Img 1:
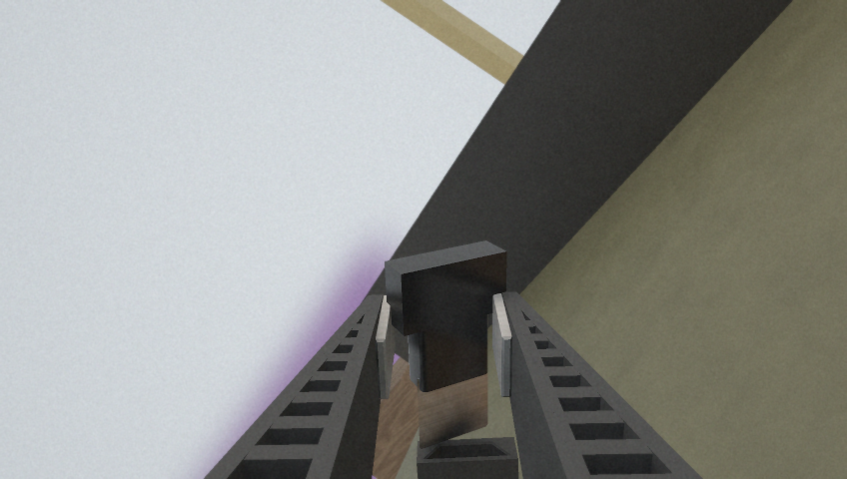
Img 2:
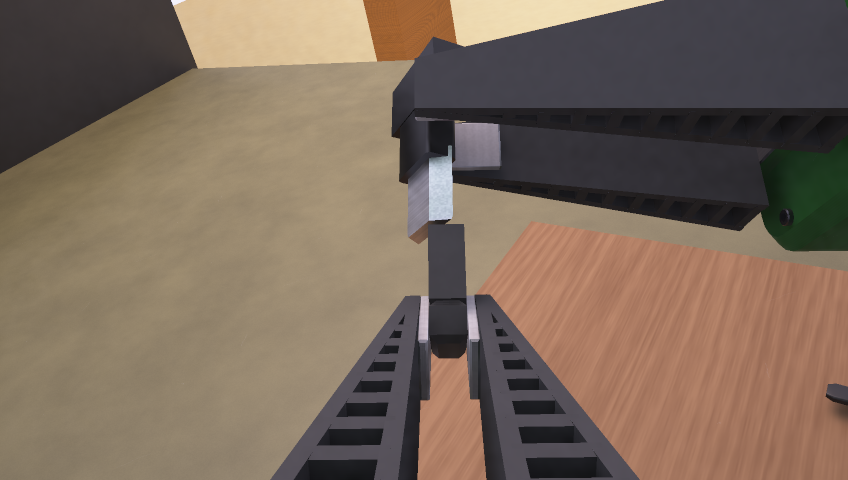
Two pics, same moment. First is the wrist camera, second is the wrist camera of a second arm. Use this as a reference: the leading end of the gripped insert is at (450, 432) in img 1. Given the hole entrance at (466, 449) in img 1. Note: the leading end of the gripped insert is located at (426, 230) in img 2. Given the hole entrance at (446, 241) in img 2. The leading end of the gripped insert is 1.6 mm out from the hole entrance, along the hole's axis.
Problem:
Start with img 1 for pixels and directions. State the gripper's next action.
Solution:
Swing the gripped insert's tail end 2° to the left, pivoting on its tip. Roll it 28° clockwise, as seen from its tail end. Move the gripped insert 3.9 mm to the right and 5.1 mm toward the viewer. Then slide it straight in.
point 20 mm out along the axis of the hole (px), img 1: (462, 380)
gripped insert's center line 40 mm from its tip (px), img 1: (447, 292)
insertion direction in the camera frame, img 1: [0.07, 0.95, 0.30]
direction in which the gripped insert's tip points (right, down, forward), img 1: [0.03, 0.95, 0.31]
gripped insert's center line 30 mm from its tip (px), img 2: (426, 129)
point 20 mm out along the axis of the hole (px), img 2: (444, 171)
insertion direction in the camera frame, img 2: [0.01, 0.94, -0.35]
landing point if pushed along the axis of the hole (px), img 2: (426, 236)
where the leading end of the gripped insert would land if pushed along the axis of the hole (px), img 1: (450, 438)
